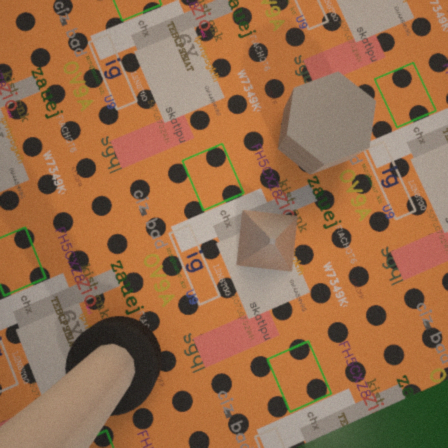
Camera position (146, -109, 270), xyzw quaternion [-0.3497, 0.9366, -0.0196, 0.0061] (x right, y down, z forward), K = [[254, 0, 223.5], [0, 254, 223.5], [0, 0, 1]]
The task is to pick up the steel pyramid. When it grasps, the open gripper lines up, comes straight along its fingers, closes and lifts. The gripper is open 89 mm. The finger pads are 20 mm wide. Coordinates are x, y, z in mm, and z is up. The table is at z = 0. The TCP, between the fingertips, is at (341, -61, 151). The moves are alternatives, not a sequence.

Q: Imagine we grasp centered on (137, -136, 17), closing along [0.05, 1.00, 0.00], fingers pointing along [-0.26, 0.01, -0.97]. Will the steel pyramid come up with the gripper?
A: No.

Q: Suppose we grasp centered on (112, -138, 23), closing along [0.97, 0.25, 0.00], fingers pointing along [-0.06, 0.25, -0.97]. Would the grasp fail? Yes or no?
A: Yes
